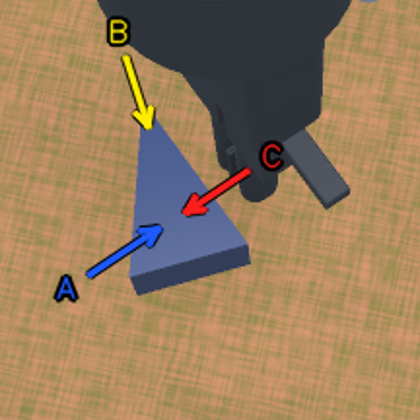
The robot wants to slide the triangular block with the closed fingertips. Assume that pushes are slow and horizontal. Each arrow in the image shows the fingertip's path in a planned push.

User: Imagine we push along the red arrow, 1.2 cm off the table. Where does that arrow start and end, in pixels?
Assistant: From (247, 171) to (186, 211)

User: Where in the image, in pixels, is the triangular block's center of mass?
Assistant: (176, 217)

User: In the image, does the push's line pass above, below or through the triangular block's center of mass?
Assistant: Through it

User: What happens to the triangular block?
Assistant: It slides along with almost no turn.
